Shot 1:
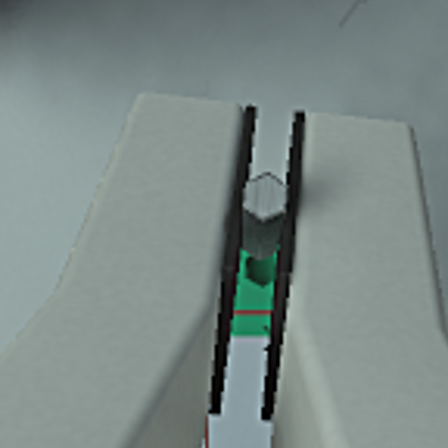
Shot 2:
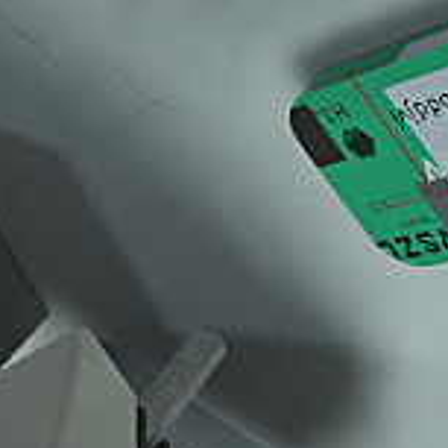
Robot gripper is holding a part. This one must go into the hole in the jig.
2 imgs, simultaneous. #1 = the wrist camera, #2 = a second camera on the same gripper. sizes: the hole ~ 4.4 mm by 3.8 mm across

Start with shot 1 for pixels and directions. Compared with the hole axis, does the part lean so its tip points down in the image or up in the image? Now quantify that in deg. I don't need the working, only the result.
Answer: 0 deg
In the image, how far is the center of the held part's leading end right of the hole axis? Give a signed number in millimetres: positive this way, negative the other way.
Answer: -0.6
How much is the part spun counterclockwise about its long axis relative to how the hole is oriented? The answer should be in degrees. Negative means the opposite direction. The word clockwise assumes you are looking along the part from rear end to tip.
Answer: -7
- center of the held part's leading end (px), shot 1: [260, 242]
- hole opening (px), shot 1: [262, 268]
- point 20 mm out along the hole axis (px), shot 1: [265, 252]
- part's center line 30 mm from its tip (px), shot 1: [264, 205]
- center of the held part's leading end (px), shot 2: [211, 339]
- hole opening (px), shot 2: [358, 143]
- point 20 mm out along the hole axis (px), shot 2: [263, 264]
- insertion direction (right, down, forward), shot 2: [0.56, -0.54, 0.63]
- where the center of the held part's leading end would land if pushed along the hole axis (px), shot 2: [360, 147]
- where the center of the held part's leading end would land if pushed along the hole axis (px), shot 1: [257, 267]
